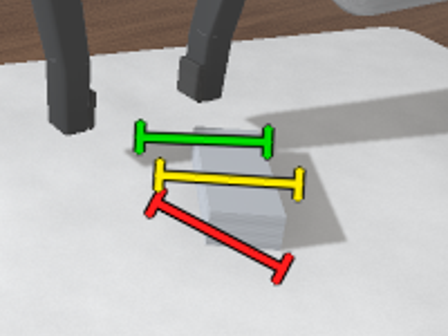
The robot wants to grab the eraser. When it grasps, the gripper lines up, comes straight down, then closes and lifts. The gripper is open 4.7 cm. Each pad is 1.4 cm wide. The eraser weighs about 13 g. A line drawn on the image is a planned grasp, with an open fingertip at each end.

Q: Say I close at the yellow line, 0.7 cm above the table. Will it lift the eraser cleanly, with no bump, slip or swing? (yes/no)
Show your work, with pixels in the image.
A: Open fingertips: (159, 175) and (298, 184)
Way in: clear.
The fingers overlap it by 0.6 cm from their tips.
Width at the pads: 2.2 cm
Once gripped, the pads press on it head-on.
Weight: about 13 g
Center of mass: (233, 183), 0.1 cm horizontally from the middle of where it's gripped
The pads can hold that.
Answer: yes
